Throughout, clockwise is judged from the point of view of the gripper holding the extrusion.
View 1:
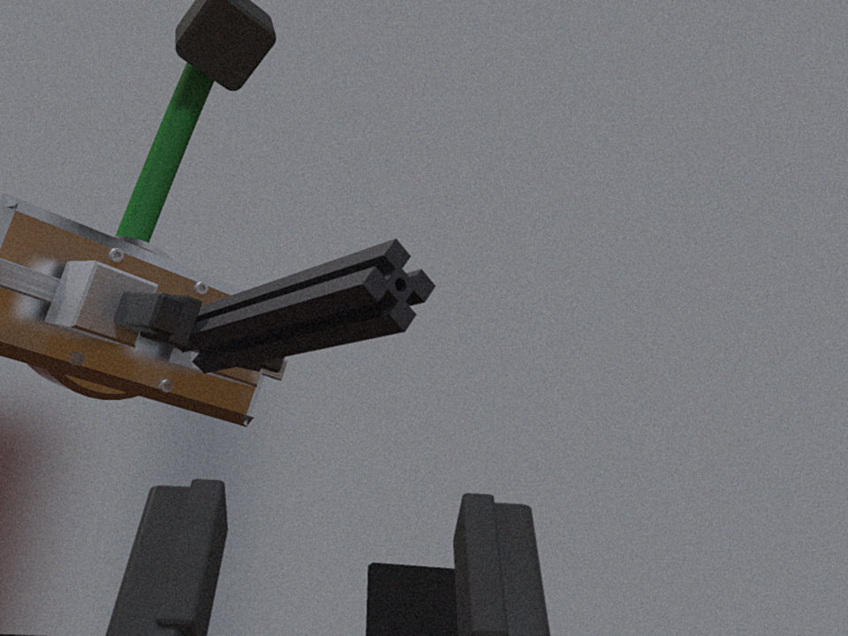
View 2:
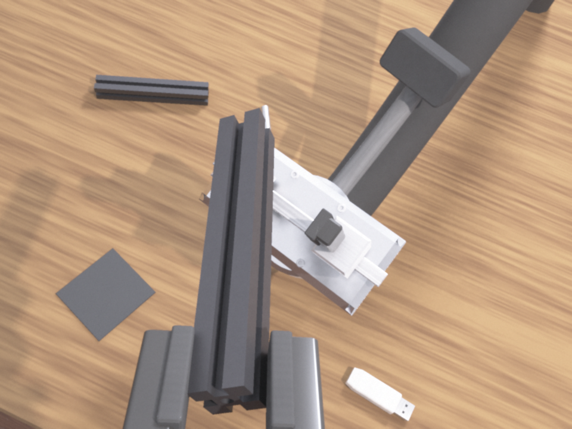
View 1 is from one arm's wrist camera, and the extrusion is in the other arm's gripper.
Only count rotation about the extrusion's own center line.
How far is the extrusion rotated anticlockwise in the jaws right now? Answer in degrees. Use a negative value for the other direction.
+26

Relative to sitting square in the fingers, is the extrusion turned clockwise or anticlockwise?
anticlockwise
